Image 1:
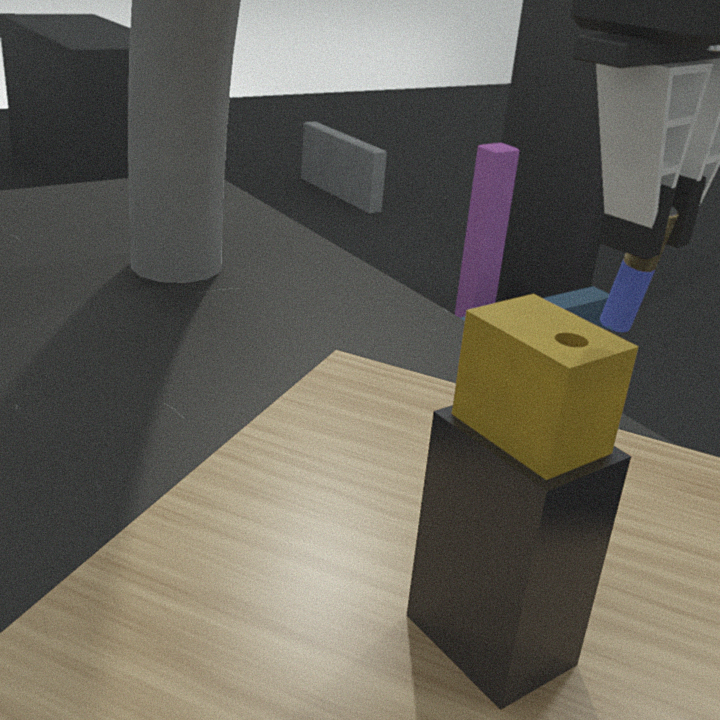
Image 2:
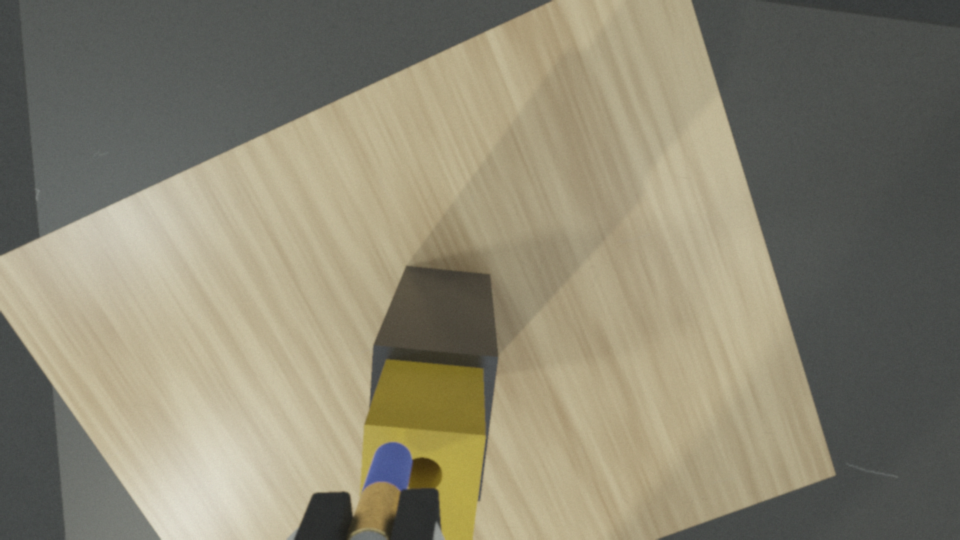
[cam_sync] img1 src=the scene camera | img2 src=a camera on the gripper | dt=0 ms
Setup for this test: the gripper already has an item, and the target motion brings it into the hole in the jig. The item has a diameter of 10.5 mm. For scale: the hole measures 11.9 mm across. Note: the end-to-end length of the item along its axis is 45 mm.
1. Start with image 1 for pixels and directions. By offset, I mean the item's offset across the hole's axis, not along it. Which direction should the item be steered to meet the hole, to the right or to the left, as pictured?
It should be steered to the left.

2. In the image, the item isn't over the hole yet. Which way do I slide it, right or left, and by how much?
Left, 13.0 mm

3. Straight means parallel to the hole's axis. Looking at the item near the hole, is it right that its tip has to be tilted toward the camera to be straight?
Yes

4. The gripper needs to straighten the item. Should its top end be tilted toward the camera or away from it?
away

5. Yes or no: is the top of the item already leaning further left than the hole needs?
no

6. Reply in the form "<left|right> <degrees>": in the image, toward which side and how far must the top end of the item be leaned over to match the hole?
left 8

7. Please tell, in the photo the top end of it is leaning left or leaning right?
right
